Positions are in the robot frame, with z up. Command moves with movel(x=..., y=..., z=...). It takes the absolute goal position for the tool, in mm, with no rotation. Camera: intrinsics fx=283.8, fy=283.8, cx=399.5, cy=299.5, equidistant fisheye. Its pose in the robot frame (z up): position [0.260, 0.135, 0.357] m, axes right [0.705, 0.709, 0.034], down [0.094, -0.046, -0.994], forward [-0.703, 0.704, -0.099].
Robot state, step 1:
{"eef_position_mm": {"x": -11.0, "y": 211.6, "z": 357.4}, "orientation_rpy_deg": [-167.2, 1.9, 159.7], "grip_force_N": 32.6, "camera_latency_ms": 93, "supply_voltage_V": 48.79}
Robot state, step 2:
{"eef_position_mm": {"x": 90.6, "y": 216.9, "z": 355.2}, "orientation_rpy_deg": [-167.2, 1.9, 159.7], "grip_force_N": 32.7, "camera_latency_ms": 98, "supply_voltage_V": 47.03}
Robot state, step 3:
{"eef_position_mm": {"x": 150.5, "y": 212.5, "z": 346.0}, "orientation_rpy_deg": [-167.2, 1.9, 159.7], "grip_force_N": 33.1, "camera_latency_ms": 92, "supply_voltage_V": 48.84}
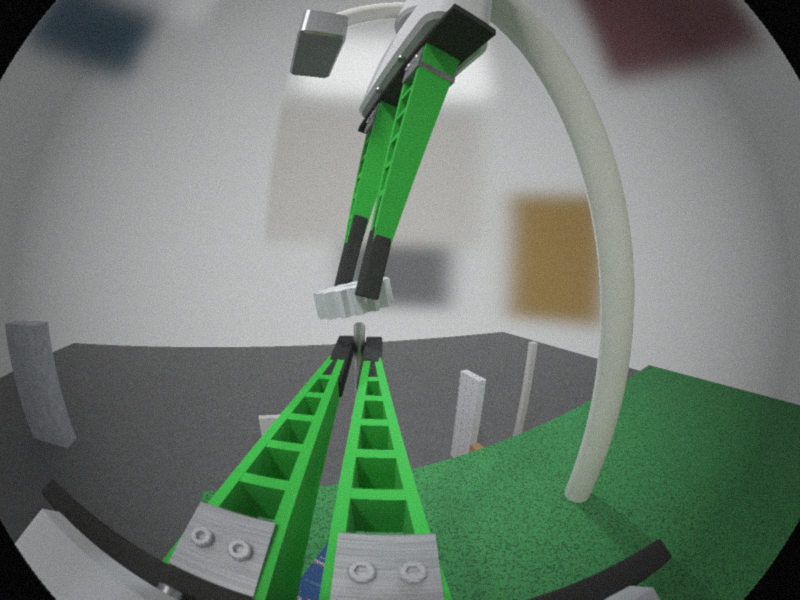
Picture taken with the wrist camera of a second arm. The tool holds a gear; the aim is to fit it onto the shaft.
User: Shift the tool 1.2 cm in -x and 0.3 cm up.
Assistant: movel(x=138.5, y=212.5, z=349.0)
